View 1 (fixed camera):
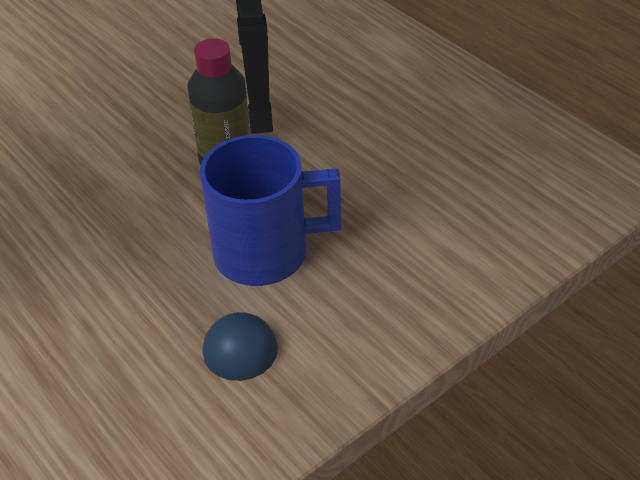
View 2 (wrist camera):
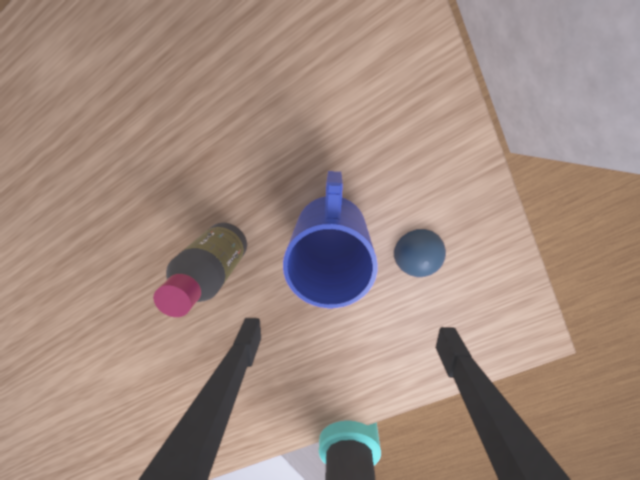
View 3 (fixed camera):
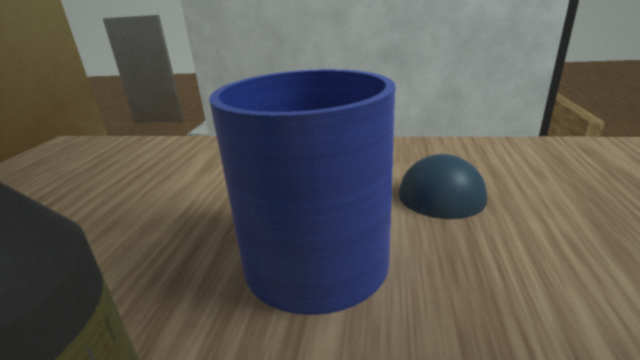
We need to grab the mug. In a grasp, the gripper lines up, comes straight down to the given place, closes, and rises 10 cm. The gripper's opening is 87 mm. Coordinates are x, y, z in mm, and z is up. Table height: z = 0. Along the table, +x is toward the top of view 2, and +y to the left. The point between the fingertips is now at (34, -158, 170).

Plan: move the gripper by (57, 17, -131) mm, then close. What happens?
It's held firmly, and lifts cleanly.

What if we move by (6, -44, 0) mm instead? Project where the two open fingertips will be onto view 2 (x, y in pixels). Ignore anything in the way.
(348, 321) and (532, 330)
